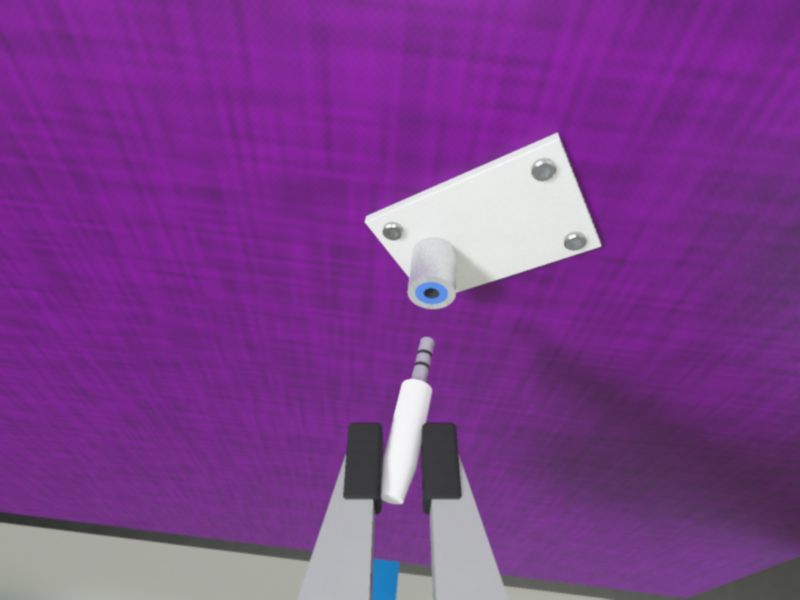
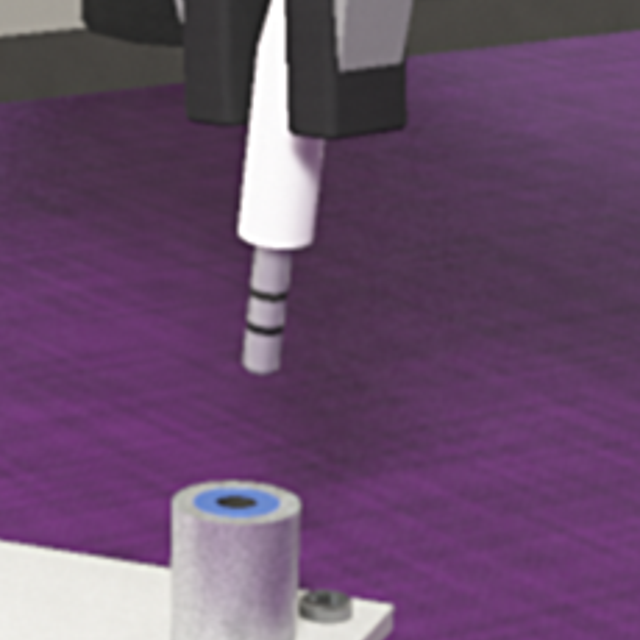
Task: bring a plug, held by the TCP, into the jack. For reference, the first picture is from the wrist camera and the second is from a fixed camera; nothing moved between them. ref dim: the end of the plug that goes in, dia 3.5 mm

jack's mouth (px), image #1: (431, 293)
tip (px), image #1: (428, 340)
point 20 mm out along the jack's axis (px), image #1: (426, 356)
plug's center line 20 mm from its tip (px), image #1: (411, 411)
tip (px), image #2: (260, 369)
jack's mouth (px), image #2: (236, 502)
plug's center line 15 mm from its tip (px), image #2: (276, 224)
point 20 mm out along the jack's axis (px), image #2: (241, 306)
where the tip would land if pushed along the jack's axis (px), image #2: (256, 498)
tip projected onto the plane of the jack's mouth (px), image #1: (430, 299)
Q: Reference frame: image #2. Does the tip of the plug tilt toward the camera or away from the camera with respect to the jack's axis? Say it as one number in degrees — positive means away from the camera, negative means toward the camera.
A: 6
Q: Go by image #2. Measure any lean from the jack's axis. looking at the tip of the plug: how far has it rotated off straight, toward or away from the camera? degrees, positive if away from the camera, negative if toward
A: +6°
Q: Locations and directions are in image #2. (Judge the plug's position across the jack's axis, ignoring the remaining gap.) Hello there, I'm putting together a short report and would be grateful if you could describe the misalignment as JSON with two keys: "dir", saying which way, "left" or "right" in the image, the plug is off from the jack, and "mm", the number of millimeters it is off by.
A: {"dir": "right", "mm": 2.0}
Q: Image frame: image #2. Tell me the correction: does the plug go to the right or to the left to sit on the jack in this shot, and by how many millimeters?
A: To the left, 2.0 millimeters
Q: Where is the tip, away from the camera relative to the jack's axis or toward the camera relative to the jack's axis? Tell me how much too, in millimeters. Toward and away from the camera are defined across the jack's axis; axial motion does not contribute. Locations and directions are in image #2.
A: 1.5 mm away
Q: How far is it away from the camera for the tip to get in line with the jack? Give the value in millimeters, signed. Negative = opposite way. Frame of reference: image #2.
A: -1.5
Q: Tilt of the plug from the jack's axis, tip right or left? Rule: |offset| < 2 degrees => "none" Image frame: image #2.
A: left
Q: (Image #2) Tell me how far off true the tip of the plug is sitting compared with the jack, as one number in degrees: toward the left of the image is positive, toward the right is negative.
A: 4°
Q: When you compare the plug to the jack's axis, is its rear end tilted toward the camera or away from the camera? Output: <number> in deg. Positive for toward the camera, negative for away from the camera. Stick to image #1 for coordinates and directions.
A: 0
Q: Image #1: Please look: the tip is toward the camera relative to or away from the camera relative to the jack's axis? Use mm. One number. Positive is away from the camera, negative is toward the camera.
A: 2.5
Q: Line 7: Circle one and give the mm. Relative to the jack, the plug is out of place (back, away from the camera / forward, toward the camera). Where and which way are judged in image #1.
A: Back, away from the camera, 2.5 mm
